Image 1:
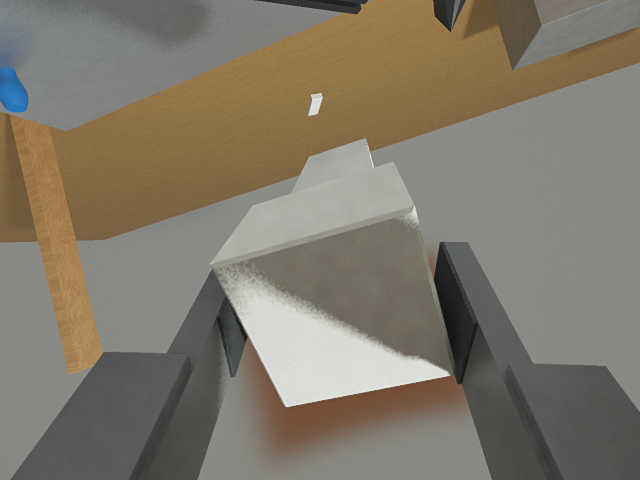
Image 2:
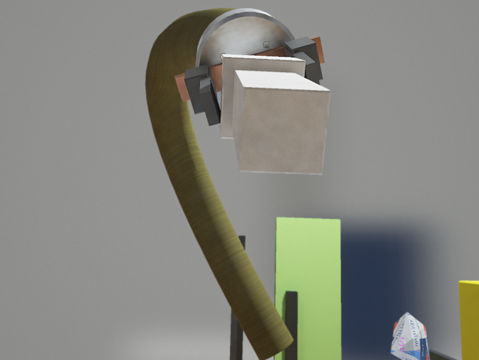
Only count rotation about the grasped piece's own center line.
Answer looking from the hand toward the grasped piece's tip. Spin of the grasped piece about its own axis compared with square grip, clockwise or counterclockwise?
Counterclockwise
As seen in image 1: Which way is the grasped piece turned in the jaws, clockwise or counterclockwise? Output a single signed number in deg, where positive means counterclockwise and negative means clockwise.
18
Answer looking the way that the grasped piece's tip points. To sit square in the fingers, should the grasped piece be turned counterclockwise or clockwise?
Clockwise
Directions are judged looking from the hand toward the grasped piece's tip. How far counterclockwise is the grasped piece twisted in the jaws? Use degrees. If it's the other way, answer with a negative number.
18
